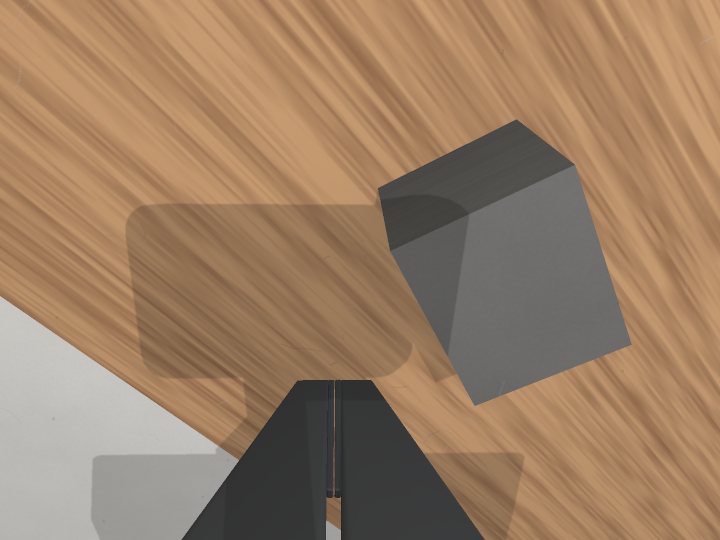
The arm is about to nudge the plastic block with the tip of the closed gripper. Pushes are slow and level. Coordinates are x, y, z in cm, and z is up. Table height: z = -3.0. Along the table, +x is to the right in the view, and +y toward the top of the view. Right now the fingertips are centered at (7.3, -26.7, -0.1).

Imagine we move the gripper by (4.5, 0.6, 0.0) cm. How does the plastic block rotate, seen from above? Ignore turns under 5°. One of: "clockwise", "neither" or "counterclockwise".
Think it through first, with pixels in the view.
The push goes from (334, 383) to (510, 360).
In the view, it goes mostly right.
The center of mass is at (495, 260). Projected to the push's height, it's at (508, 282).
The push's line passes below the center of mass.
Pushing right, below the center of mass, turns it counterclockwise.
Answer: counterclockwise

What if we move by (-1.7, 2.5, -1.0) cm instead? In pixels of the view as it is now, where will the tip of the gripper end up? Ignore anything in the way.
(264, 281)

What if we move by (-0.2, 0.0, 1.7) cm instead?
(324, 433)
